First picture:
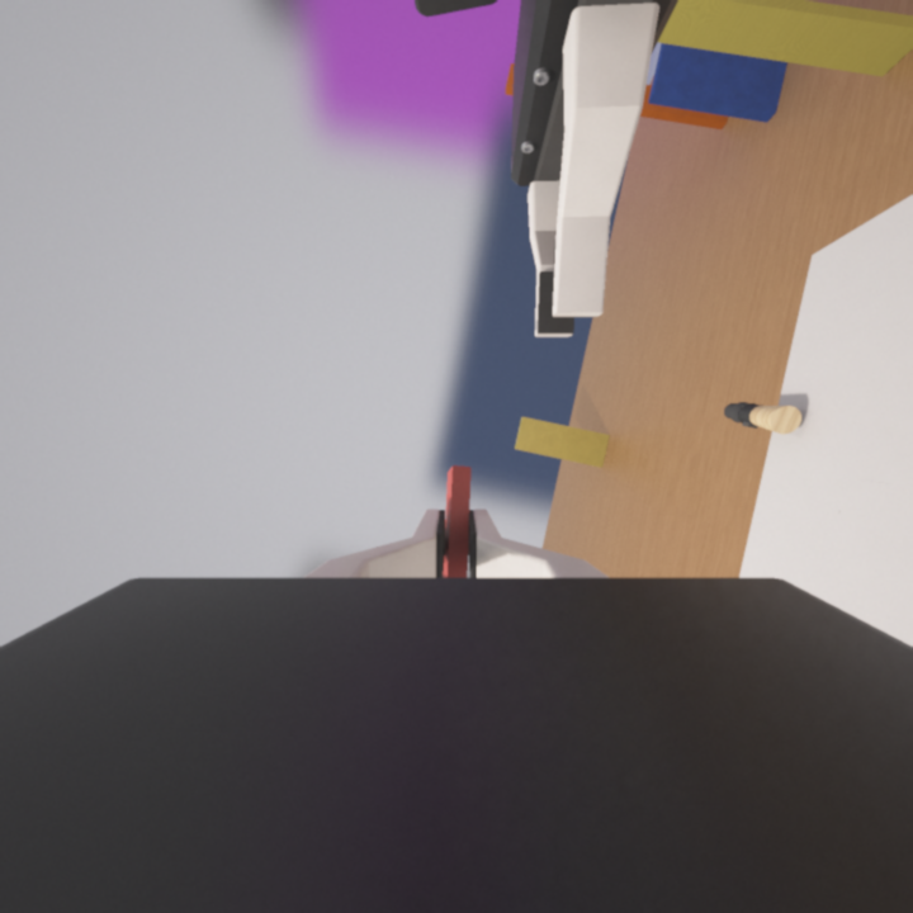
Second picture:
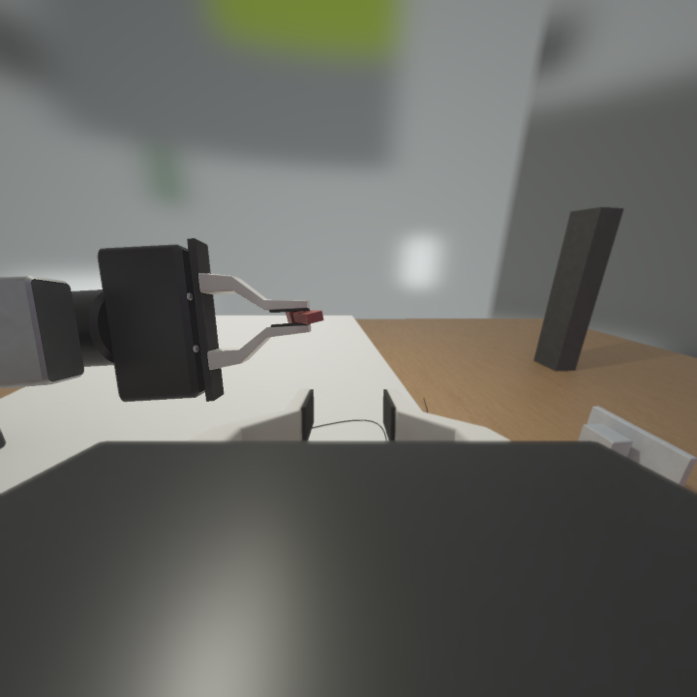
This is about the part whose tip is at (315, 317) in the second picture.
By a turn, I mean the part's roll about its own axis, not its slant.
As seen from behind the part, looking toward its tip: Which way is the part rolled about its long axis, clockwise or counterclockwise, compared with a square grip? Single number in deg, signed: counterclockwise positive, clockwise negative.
-10
